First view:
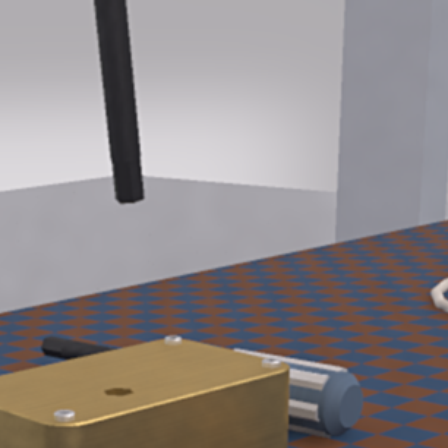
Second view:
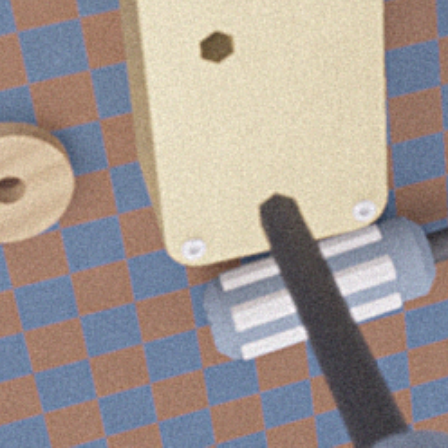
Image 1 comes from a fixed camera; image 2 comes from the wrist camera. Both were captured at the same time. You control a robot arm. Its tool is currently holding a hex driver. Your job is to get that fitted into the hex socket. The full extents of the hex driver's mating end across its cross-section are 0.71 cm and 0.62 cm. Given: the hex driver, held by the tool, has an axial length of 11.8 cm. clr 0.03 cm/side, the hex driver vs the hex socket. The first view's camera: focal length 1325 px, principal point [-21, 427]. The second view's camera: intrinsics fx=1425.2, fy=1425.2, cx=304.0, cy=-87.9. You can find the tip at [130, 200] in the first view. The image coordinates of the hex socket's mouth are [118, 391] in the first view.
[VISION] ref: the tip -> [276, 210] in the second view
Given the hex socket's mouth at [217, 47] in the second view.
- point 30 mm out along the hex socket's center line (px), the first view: [117, 268]
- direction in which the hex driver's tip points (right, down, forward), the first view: [0.14, 0.91, 0.40]
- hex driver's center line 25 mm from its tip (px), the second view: [315, 293]
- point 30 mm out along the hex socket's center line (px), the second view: [257, 137]
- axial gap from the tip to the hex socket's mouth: 46 mm
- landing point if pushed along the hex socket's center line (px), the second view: [212, 62]
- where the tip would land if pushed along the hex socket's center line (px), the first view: [130, 390]

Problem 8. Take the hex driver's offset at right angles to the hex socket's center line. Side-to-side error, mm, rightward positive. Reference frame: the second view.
-2 mm

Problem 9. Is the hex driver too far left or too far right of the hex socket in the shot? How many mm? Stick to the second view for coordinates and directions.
Left, 2 mm

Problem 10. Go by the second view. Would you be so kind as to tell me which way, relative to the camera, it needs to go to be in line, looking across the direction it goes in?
Toward the camera

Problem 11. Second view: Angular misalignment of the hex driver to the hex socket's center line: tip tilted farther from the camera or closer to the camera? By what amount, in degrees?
9° farther

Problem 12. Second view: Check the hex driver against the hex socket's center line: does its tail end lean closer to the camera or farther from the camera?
closer
